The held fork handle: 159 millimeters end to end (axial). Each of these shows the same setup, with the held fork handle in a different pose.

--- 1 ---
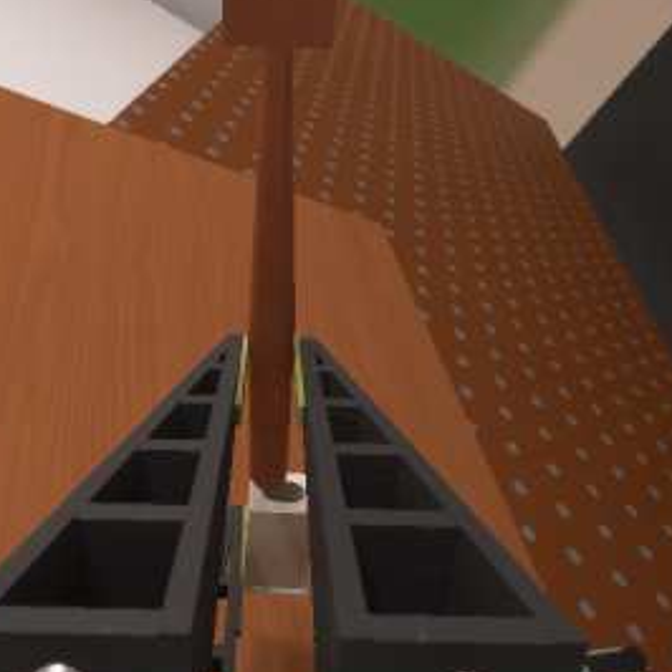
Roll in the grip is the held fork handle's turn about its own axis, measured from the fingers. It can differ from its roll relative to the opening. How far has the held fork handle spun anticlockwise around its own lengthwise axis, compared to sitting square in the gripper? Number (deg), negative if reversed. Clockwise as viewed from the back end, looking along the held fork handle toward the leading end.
0
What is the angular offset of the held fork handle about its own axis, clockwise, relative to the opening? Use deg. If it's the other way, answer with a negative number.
0
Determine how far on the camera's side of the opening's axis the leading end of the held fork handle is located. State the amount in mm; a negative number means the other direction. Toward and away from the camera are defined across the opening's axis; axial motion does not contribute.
-1.6
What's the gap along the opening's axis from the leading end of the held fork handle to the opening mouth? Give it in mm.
0.4 mm

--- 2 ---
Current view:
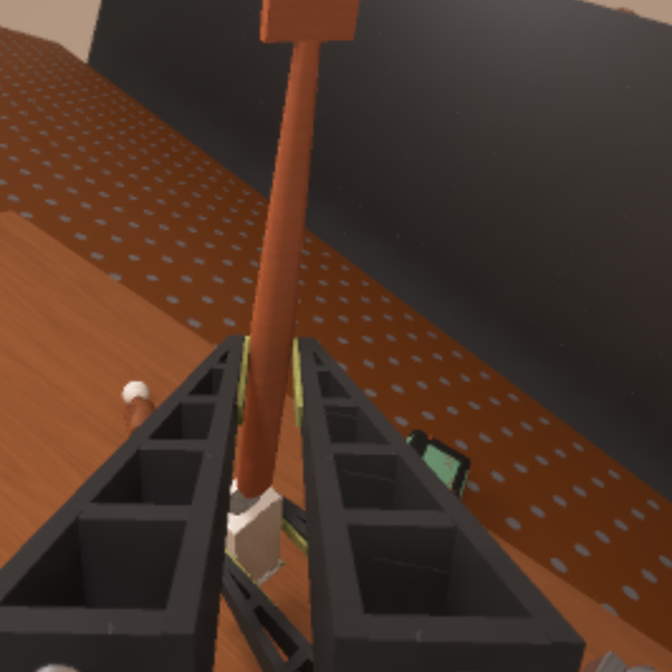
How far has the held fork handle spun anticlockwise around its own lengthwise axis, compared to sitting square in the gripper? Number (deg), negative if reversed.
+31
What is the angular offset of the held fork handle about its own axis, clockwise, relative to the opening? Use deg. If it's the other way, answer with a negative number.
+14
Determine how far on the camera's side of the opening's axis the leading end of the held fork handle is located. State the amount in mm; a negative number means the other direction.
+4.1
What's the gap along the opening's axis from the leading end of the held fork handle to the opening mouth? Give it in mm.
9.1 mm

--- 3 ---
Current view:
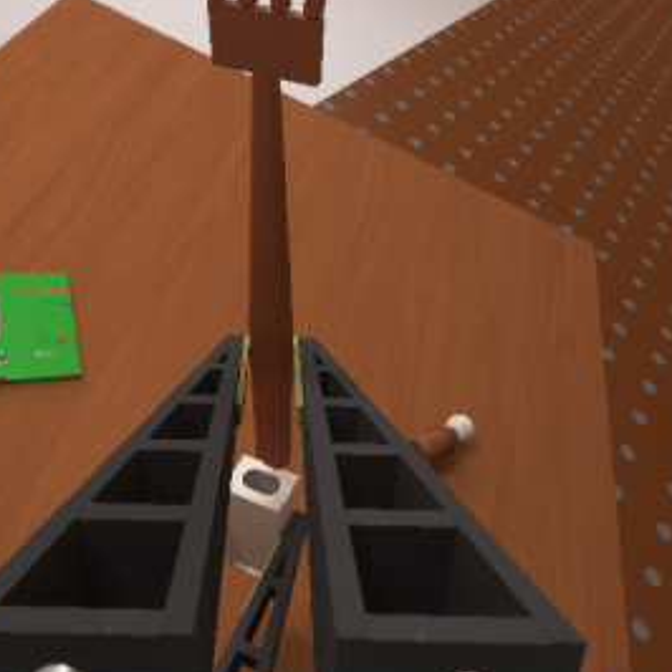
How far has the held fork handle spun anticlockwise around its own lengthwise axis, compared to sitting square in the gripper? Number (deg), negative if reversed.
-25
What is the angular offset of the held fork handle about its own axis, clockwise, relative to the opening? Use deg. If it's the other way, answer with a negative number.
0
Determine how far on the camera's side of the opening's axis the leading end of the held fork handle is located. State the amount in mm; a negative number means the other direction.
-2.7
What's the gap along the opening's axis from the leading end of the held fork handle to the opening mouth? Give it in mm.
5.9 mm

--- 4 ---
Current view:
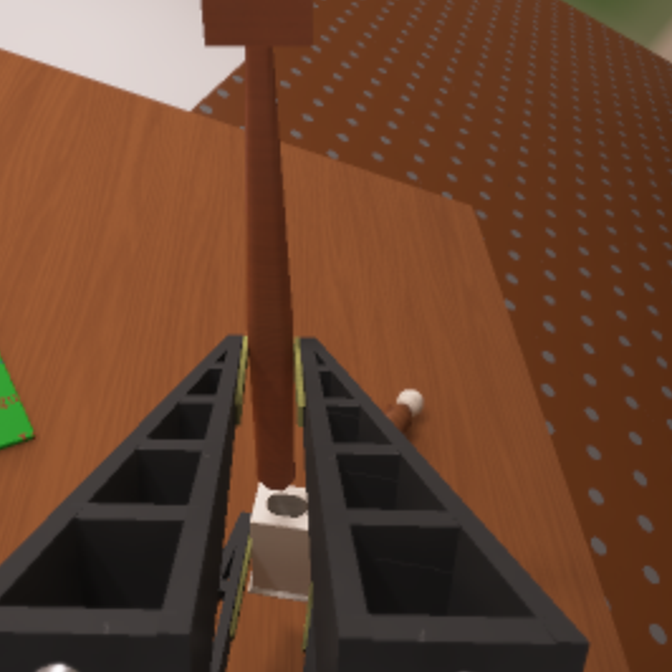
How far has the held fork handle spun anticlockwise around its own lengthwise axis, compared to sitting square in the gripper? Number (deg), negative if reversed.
-6
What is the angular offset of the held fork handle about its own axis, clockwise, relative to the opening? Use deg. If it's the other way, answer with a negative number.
-3
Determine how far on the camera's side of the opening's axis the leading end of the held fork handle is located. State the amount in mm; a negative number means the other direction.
-1.2
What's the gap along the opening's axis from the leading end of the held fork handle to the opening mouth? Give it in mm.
8.0 mm

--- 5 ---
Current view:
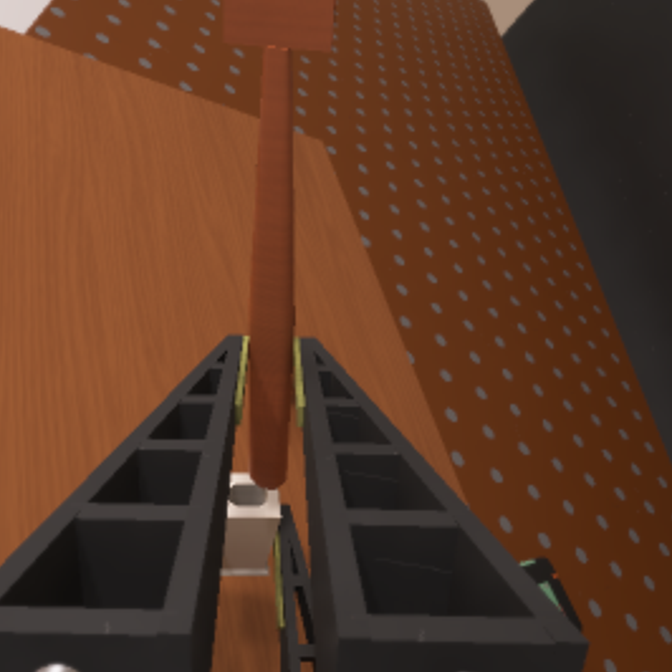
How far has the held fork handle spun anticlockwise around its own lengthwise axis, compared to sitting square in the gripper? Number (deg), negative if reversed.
-11
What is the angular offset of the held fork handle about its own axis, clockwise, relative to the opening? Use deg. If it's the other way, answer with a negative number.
+17
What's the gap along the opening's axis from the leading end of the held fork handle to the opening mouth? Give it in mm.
8.6 mm

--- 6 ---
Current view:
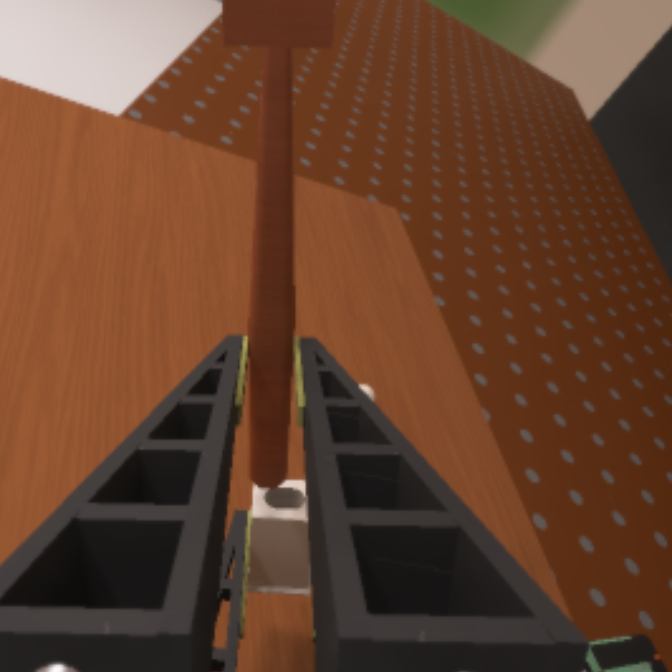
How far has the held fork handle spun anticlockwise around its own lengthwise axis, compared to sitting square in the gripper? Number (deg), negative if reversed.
0
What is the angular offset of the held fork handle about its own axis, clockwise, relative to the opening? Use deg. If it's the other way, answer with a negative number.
-1
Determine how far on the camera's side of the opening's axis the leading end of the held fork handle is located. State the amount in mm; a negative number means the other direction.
+0.7
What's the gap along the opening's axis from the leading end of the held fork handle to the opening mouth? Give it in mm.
6.7 mm

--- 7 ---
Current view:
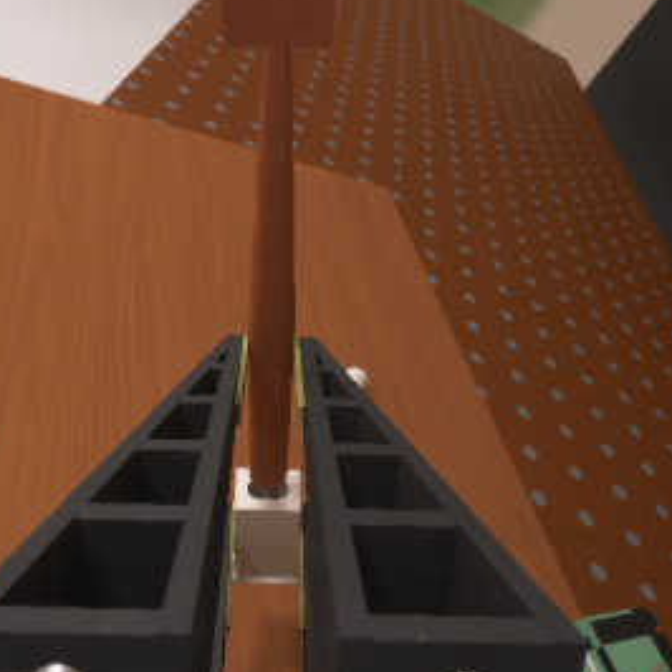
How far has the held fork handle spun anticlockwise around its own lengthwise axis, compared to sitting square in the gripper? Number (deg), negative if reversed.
0
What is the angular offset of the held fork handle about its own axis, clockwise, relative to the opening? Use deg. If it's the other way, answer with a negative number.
0
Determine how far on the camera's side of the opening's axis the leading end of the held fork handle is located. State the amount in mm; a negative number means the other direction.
0.0
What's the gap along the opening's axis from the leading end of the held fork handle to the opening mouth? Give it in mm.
2.1 mm

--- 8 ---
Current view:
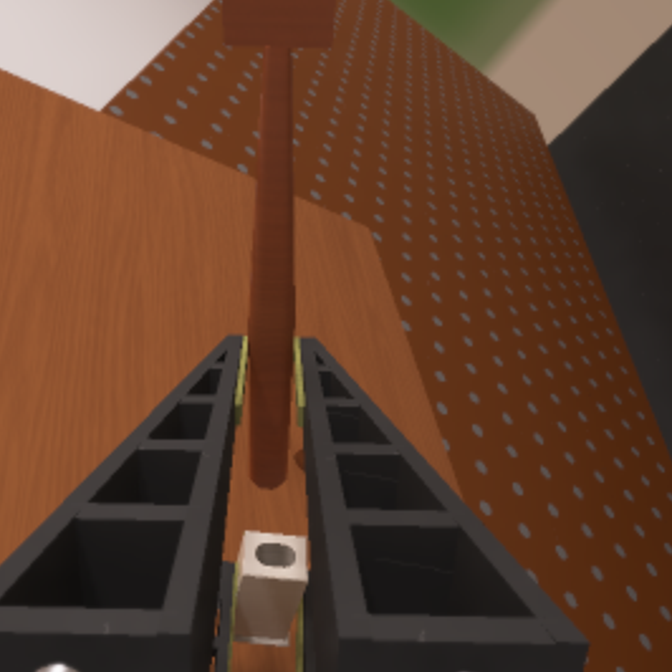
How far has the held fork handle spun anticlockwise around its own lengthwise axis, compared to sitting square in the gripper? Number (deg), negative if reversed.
0
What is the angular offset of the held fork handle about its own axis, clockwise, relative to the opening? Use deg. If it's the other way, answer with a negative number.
0
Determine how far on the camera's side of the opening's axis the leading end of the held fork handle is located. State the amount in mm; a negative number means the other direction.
-9.4
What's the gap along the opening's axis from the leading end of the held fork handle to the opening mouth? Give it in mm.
18.3 mm
